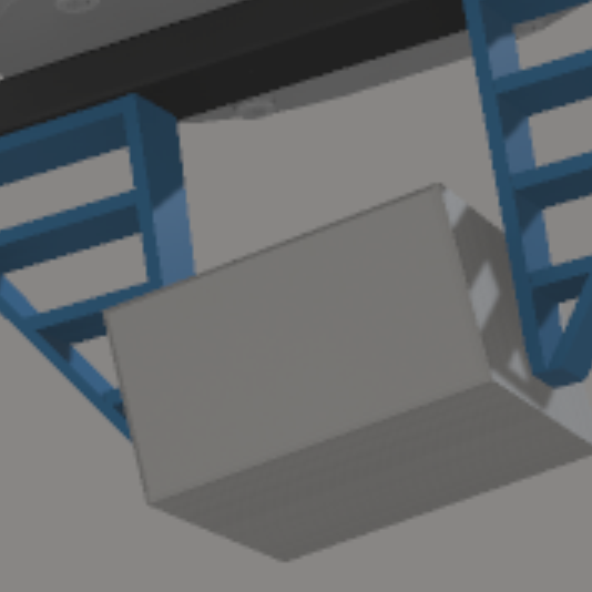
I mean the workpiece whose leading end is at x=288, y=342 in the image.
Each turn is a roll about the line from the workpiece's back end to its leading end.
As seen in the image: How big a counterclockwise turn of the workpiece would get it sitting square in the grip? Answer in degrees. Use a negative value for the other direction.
-5.9
